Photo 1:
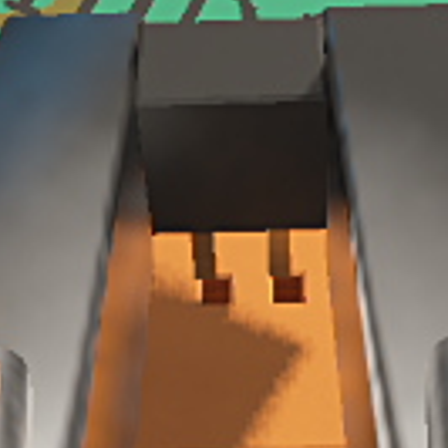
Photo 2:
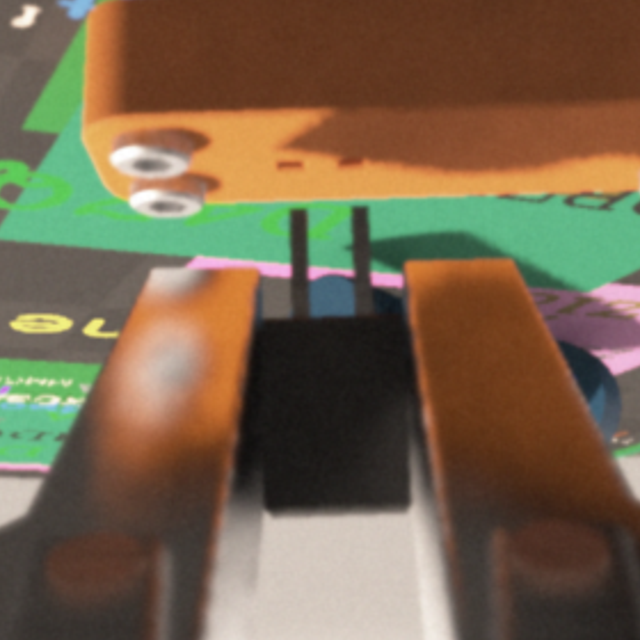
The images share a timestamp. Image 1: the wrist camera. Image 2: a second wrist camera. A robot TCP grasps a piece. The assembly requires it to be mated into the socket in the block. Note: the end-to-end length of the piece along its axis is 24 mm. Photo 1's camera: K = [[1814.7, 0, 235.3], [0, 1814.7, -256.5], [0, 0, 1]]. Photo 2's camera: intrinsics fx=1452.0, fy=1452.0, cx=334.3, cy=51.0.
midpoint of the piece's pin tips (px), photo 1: (242, 269)
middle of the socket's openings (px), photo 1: (251, 288)
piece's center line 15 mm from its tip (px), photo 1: (235, 144)
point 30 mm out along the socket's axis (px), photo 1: (241, 47)
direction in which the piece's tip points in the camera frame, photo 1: [0.03, 0.72, 0.69]
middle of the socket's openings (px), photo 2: (321, 165)
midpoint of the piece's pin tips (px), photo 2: (329, 209)
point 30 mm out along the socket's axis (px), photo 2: (330, 538)
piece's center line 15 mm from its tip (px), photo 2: (334, 393)
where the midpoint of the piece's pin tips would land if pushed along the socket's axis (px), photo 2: (327, 162)
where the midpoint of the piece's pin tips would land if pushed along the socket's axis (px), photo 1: (243, 296)
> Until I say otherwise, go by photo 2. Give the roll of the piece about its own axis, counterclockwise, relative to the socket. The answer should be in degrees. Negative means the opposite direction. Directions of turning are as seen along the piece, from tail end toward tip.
0
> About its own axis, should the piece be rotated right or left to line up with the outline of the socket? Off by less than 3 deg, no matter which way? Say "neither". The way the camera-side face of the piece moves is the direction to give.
neither
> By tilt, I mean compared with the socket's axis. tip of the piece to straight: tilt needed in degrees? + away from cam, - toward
+3°
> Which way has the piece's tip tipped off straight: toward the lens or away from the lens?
Toward the lens, by 3°.
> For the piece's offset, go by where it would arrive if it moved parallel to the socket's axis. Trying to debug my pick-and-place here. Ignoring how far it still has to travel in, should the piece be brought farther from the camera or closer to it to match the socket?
Farther
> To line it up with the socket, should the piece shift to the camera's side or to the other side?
the other side
